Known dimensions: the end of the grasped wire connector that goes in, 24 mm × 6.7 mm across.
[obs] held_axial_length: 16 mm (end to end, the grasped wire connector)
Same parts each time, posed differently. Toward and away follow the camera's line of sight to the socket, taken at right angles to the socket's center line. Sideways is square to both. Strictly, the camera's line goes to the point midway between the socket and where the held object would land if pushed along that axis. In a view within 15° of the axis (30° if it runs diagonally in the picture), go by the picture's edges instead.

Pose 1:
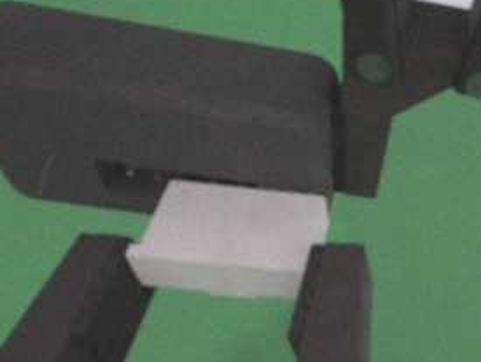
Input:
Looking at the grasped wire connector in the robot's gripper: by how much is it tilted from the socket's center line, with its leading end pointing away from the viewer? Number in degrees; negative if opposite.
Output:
0
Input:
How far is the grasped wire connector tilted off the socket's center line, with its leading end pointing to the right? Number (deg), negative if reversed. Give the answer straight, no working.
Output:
0
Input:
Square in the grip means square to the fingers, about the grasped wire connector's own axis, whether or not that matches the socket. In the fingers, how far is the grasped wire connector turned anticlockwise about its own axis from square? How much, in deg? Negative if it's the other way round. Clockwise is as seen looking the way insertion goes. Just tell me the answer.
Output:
-6

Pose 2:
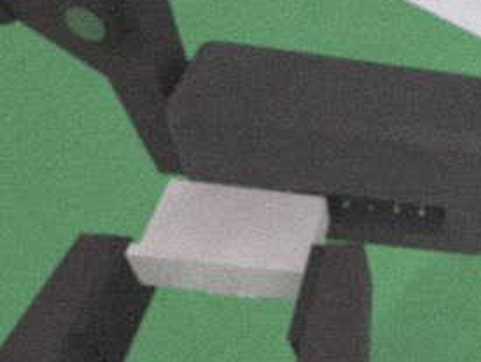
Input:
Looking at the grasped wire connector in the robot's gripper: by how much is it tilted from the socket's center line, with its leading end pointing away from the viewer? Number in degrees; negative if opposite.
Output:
0
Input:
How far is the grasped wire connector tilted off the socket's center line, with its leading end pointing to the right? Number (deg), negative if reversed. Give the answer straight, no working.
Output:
0
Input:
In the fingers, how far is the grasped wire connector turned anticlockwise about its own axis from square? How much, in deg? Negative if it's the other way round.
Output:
-7

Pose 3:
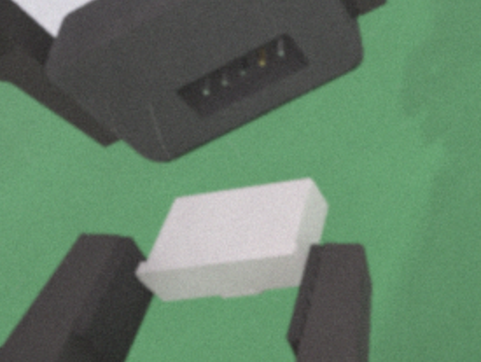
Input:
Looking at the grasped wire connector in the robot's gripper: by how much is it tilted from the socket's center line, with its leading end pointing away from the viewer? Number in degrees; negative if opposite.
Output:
-6
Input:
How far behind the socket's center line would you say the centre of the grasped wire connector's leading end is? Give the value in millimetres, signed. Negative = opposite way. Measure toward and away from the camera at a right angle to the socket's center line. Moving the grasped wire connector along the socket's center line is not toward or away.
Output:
2.5
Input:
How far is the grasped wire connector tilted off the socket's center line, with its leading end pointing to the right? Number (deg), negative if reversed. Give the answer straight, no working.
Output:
14
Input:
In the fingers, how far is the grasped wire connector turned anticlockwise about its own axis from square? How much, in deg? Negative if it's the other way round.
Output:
14

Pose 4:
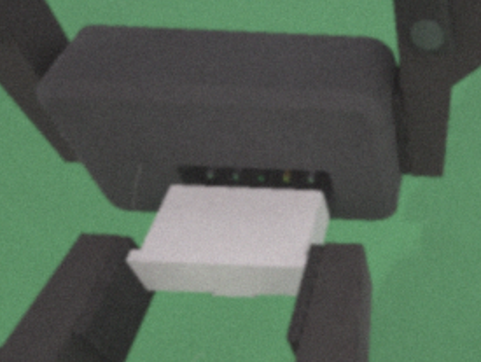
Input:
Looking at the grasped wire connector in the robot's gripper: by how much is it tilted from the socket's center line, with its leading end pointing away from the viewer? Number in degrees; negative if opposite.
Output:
0
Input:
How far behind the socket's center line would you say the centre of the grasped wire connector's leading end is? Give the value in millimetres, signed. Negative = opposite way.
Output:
0.0
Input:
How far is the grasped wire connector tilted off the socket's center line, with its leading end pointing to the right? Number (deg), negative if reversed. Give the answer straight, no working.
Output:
0
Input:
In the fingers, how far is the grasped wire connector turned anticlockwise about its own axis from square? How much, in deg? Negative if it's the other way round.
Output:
0
